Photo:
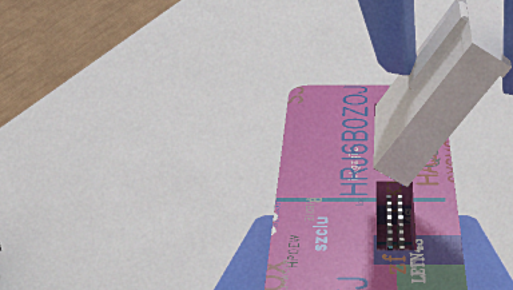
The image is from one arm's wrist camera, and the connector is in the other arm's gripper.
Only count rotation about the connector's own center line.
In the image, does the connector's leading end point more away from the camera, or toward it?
away
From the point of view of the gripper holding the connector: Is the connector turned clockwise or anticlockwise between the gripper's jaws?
anticlockwise
